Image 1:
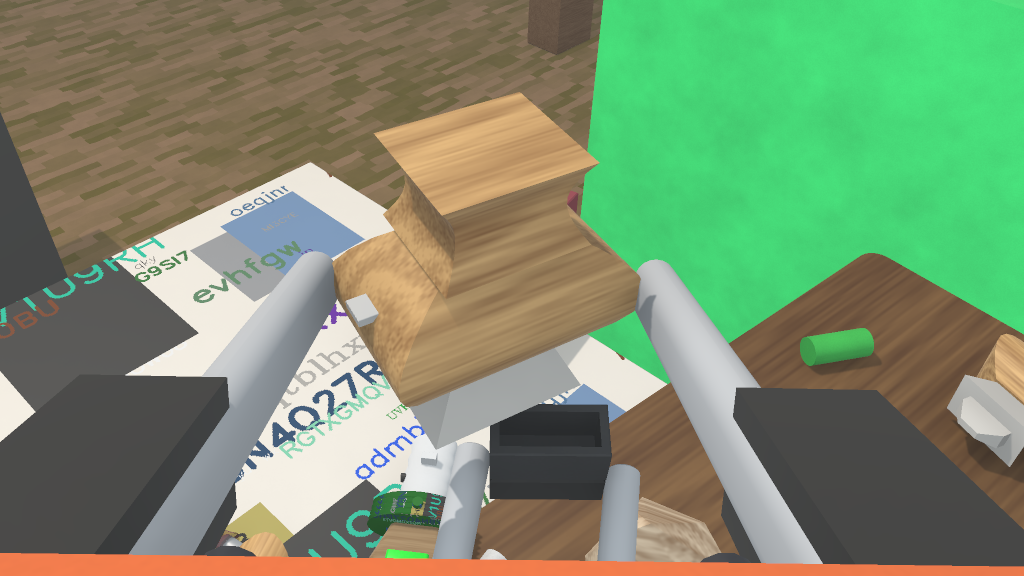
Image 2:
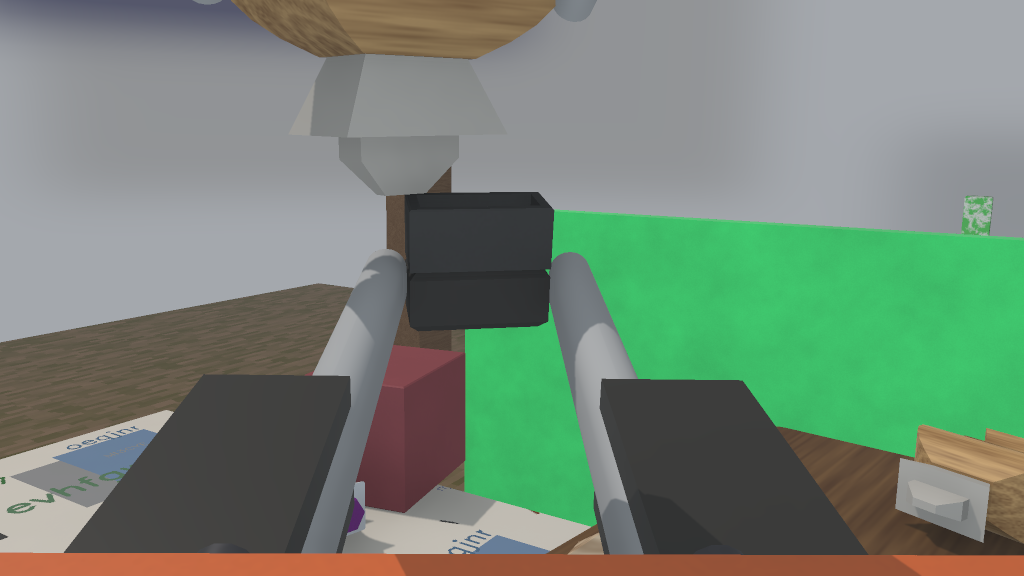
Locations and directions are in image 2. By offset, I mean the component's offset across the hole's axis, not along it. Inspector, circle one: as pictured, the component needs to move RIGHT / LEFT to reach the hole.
Right

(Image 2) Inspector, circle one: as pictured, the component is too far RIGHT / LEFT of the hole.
Left

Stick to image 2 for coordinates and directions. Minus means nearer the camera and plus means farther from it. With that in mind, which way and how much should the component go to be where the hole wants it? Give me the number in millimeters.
-1.7 mm

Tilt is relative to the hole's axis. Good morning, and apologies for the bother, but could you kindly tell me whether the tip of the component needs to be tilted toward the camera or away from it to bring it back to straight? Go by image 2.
Away

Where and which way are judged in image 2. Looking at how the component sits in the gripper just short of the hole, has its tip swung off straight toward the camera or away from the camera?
Its tip has swung 9° toward the camera.
